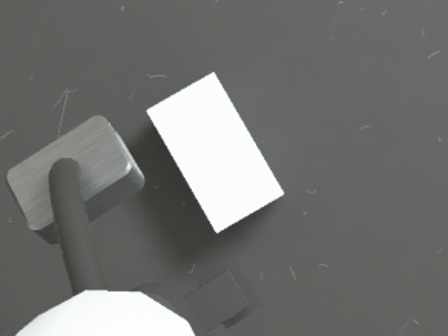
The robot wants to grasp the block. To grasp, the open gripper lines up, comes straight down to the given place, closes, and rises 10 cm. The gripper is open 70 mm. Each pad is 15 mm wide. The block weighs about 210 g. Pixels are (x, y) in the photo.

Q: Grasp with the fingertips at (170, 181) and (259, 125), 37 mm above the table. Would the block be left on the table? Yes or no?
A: No
